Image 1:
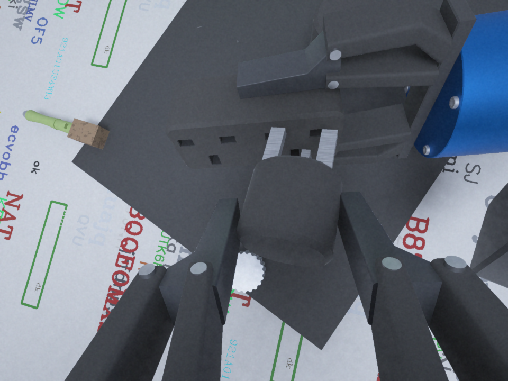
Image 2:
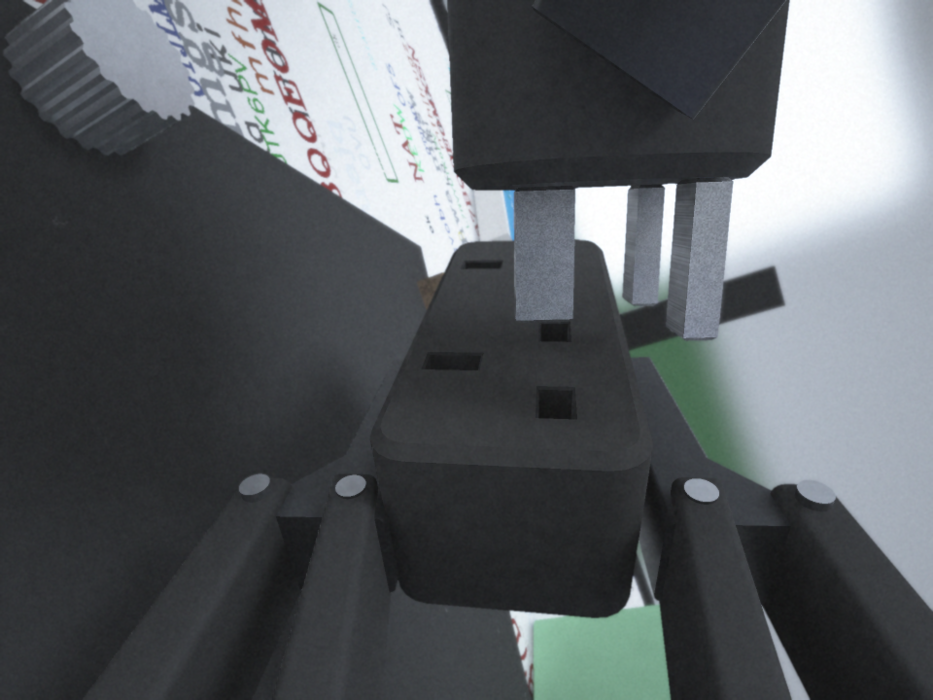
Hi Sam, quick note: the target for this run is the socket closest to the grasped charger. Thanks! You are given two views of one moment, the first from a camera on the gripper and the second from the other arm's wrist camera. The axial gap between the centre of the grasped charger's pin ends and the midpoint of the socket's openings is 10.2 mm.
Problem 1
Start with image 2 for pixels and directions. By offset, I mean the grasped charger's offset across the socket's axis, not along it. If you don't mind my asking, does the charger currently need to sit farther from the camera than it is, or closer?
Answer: farther
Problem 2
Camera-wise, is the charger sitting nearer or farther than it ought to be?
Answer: nearer
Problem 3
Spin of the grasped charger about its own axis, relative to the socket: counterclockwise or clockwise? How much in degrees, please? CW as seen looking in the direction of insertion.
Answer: 7° counterclockwise
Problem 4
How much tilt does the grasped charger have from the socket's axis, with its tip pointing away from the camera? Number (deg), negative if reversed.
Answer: -14
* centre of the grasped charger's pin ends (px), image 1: (305, 144)
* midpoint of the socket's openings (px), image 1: (295, 146)
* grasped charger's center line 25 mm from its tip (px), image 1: (295, 191)
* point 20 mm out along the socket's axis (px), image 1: (297, 179)
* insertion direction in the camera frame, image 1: [0.01, -0.89, 0.46]
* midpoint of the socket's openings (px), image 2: (497, 361)
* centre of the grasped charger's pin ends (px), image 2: (594, 318)
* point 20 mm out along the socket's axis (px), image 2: (492, 245)
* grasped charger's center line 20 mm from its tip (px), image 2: (599, 173)
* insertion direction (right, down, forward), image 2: [0.06, 0.86, 0.50]
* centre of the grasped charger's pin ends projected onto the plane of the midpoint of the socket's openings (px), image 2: (590, 377)
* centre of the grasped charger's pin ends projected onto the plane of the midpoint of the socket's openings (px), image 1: (304, 126)
